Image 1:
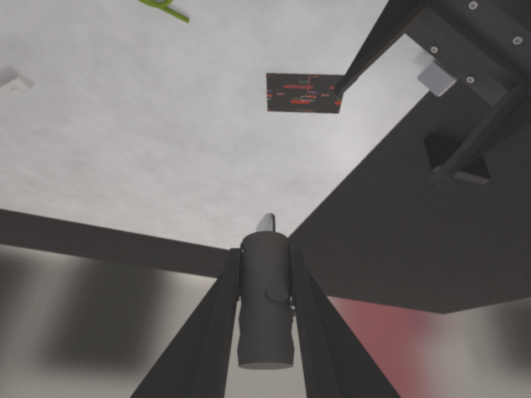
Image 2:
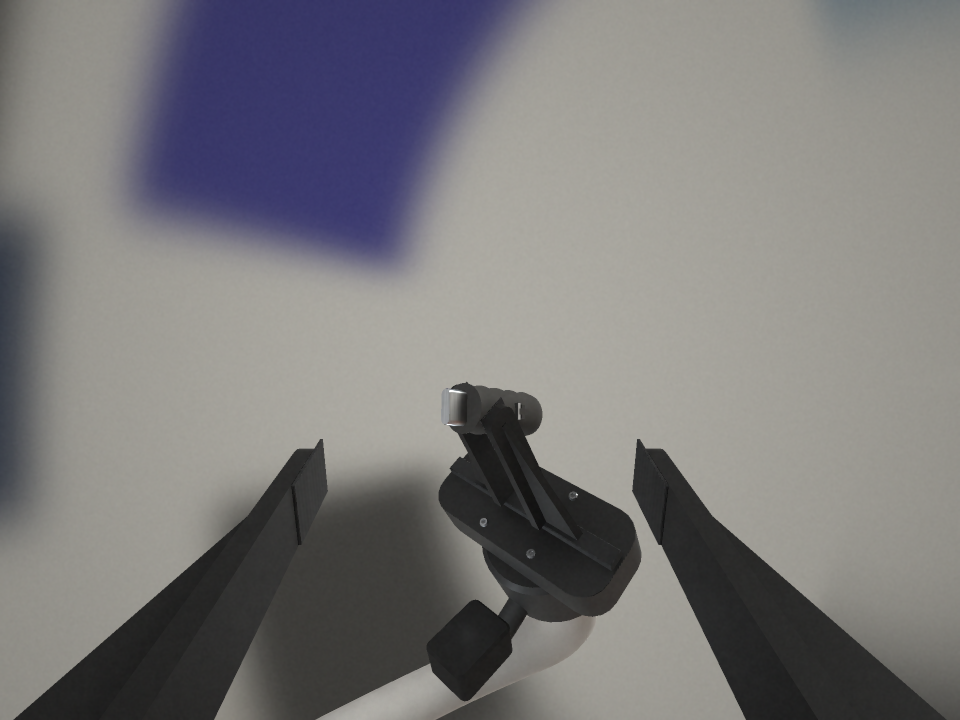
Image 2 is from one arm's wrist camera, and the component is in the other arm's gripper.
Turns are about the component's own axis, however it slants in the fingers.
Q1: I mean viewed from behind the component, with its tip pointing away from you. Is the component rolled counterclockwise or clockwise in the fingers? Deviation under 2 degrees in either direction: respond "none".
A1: Clockwise

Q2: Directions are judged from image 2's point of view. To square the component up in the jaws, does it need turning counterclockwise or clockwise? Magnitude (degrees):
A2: 23 degrees clockwise
